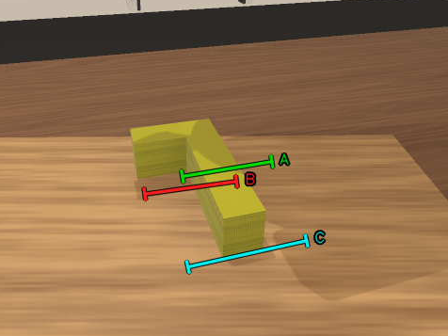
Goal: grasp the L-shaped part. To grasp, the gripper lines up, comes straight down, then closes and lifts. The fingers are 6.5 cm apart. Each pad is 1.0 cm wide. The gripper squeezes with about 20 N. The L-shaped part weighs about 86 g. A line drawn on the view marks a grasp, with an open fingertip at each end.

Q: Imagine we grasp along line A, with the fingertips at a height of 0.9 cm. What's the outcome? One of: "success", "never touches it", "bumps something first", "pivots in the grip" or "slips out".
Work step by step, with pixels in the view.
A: Open fingertips: (182, 176) and (271, 161)
Way in: clear.
The fingers overlap it by 1.9 cm from their tips.
Width at the pads: 2.2 cm
Once gripped, the pads press on it head-on.
Weight: about 86 g
Center of mass: (199, 170), 0.7 cm horizontally from the middle of where it's gripped
The pads can hold that.
Answer: success
